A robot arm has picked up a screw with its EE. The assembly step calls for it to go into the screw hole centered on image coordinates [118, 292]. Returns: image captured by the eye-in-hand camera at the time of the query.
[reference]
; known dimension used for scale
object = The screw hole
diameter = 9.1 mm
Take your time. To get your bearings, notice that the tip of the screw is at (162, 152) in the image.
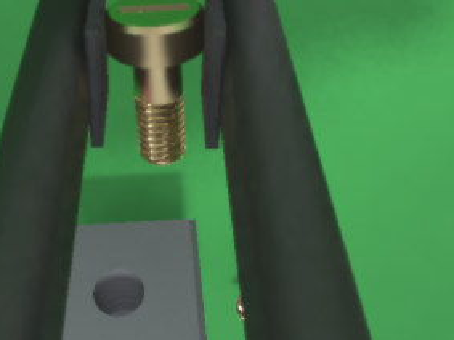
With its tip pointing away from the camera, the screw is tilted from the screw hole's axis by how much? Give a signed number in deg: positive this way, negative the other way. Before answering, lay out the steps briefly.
If it were straight, the screw would be seen about 41° from end-on
It's seen about 55° from end-on
Its rear end leans 55 - 41 = 14° farther from the camera, so its tip points closer to the camera
Answer: -14

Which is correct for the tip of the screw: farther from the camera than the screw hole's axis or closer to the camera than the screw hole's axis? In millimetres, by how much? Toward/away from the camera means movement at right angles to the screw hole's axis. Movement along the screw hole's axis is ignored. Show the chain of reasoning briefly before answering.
Tip at (162, 152), screw hole at (118, 292)
Gap along the axis ≈ 23.0 mm
Pushed straight in, it lands at (169, 232)
Its miss has a component of 52.3 px farther from the camera
Scale that way ≈ 4.82 px/mm
Offset = 52.3 / 4.82 = 10.9 mm
Answer: farther, 10.9 mm

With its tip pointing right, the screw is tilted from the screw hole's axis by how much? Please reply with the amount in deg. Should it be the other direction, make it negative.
-3
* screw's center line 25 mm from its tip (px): (154, 15)
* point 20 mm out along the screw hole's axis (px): (106, 225)
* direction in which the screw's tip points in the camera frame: [0.09, 0.89, 0.45]
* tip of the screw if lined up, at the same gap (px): (103, 214)
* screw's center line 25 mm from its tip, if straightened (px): (151, 38)
